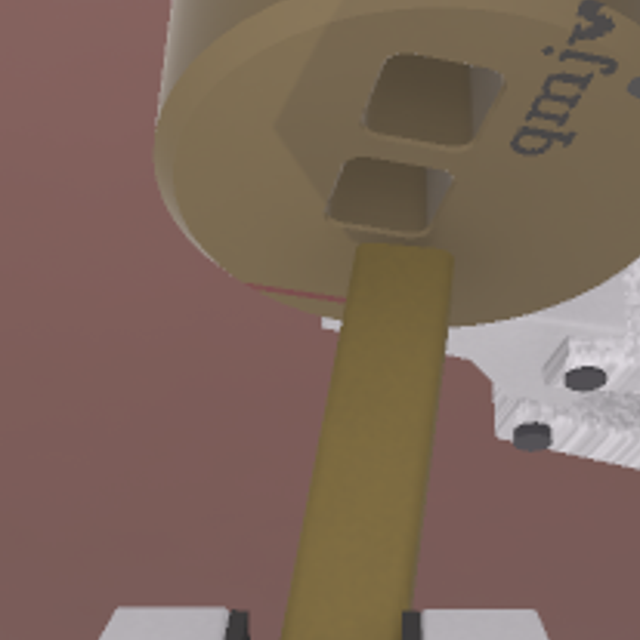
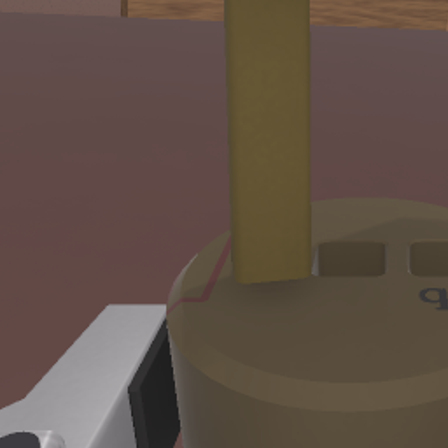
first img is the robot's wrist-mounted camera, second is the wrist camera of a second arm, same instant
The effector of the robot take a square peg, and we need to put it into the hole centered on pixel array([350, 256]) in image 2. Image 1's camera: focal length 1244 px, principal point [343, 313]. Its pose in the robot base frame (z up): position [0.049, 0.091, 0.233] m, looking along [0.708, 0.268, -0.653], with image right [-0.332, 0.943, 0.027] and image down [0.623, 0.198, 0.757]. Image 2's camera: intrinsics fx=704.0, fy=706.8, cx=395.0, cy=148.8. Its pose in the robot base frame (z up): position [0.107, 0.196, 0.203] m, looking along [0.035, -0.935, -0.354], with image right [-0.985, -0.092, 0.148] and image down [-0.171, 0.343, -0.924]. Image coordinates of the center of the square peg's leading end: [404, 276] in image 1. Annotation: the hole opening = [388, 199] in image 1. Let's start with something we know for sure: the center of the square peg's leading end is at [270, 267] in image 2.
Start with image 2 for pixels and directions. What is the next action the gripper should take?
Tilt the square peg's tail end 2.3° left and 8.3° towards the camera, pivoting on its tip. Turn it 16.7° clockwise, as seen from its tail end. Shift the square peg 0.96 cm right and 0.28 cm away from the camera. Then push it straight in.
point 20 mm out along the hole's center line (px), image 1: [389, 415]
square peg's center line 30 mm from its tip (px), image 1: [353, 592]
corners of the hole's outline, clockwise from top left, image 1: [349, 156], [456, 175], [423, 238], [322, 221]
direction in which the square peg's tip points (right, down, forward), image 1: [0.15, -0.80, 0.58]
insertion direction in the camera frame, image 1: [0.02, -0.84, 0.54]
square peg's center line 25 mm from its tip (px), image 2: [266, 51]
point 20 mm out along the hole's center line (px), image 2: [346, 100]
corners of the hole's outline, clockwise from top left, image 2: [318, 239], [386, 239], [385, 275], [310, 275]
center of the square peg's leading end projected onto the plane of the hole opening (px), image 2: [271, 274]
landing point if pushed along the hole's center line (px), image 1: [404, 267]
